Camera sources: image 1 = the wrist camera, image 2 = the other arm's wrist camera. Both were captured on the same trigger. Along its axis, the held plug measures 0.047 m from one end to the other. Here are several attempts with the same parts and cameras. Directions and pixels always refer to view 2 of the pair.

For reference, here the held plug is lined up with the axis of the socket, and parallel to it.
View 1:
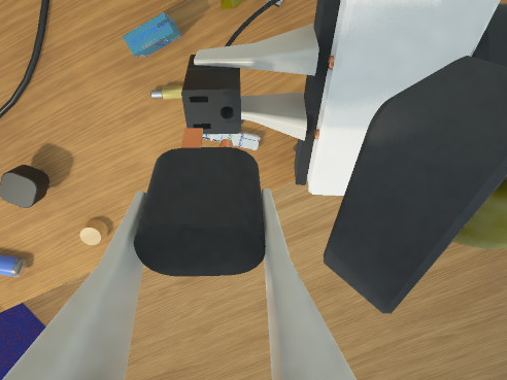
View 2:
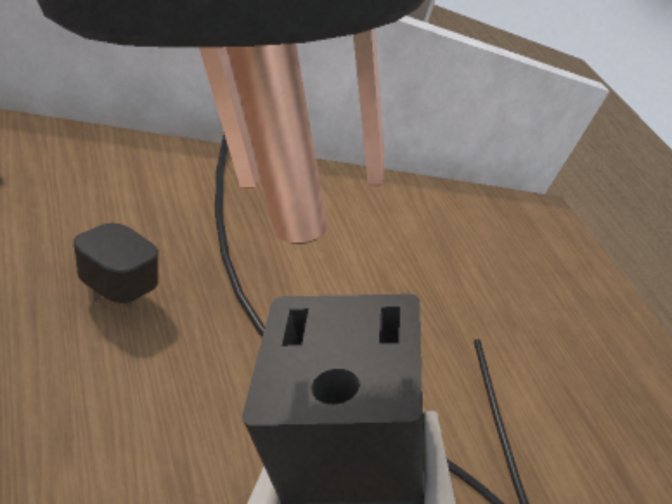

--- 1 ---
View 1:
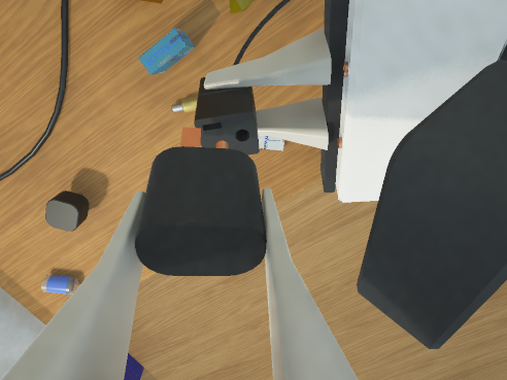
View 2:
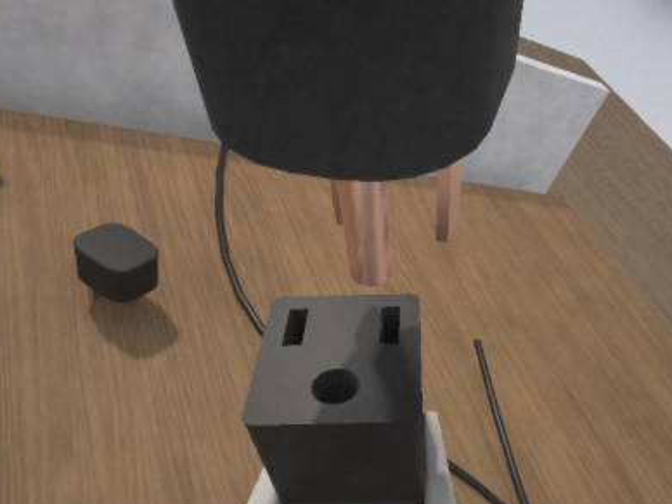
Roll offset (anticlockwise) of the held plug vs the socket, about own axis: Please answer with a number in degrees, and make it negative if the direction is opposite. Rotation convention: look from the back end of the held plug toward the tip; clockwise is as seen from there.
-16

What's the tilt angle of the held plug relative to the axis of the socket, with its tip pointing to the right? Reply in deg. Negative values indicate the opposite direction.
-1

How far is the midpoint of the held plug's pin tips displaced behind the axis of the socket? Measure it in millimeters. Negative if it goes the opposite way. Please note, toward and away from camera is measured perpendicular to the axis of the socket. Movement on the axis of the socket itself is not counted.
5.8

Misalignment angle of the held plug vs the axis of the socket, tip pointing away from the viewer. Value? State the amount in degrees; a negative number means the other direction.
3

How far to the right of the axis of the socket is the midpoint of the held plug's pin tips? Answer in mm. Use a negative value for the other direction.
7.5

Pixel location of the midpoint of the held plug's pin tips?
(386, 245)

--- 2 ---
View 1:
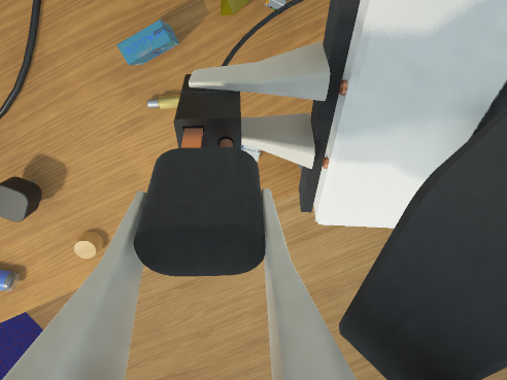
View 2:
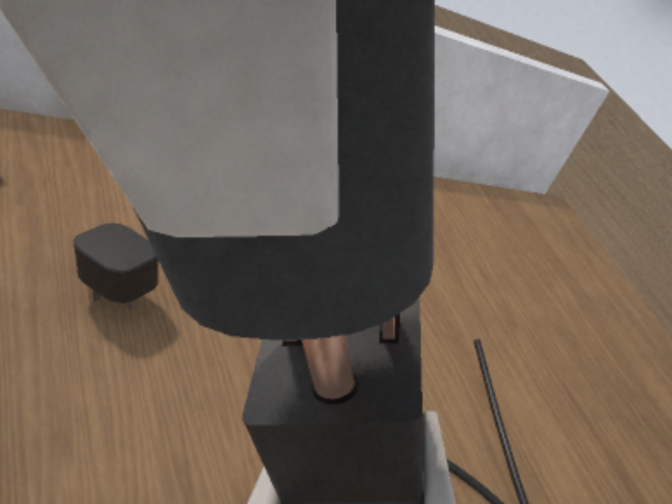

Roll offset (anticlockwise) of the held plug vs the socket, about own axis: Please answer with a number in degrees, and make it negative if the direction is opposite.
0

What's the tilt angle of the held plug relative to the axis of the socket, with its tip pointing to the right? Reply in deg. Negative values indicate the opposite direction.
0

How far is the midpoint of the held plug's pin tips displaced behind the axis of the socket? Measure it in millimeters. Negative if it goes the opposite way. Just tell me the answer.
-0.2

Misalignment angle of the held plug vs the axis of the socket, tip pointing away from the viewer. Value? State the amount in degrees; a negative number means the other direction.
0

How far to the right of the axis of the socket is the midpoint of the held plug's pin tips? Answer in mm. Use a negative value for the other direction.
-0.1

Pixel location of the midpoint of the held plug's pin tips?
(339, 352)
